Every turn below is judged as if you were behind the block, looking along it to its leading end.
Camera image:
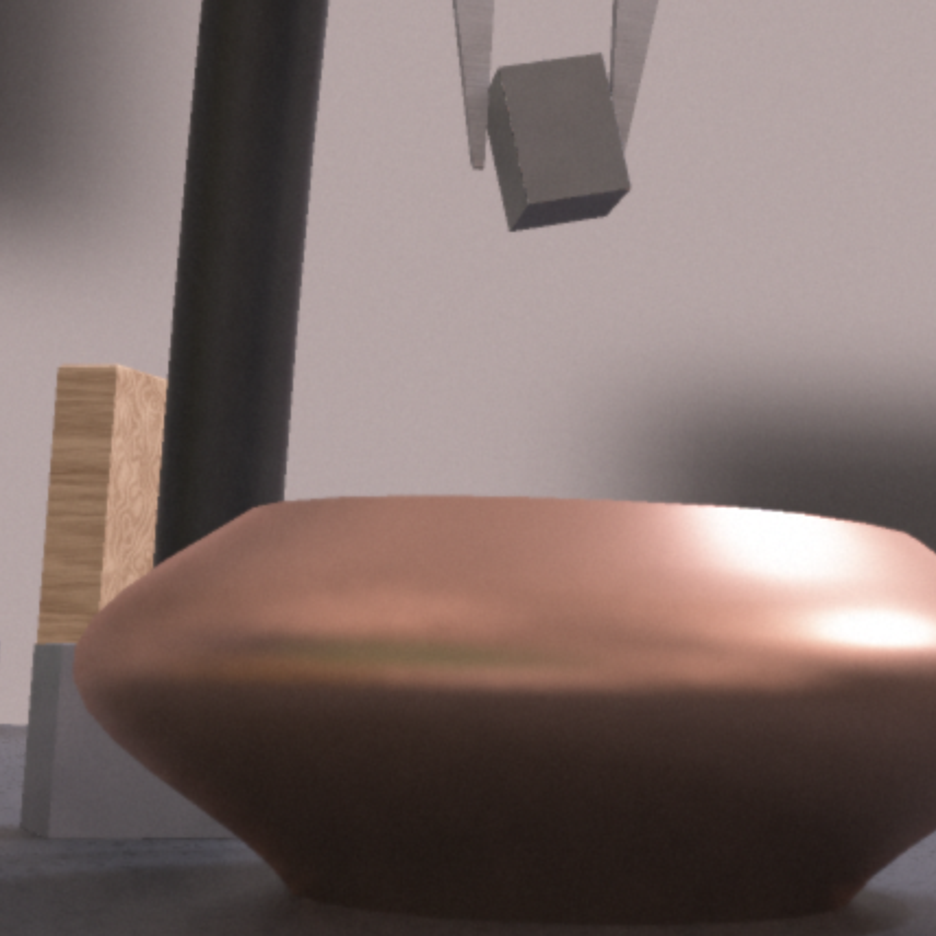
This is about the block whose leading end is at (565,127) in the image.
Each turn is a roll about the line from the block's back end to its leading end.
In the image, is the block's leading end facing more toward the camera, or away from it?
Toward
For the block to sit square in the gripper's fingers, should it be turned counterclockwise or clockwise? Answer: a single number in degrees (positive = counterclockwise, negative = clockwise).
15
